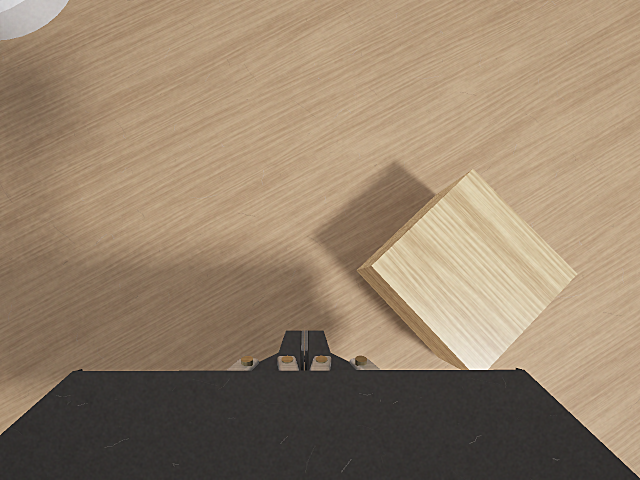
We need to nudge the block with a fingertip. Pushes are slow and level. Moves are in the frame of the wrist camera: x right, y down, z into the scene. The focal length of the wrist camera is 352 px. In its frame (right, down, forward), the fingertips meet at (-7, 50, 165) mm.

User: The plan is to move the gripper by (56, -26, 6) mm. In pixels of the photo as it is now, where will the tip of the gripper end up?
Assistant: (420, 289)

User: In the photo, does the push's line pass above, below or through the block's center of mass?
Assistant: Through it

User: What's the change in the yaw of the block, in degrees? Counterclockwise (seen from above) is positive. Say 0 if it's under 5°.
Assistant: 0

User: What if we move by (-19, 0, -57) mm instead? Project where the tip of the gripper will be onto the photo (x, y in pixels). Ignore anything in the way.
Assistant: (234, 404)

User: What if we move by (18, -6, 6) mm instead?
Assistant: (342, 331)

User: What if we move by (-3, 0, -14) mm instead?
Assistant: (296, 356)

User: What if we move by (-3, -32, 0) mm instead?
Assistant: (297, 279)
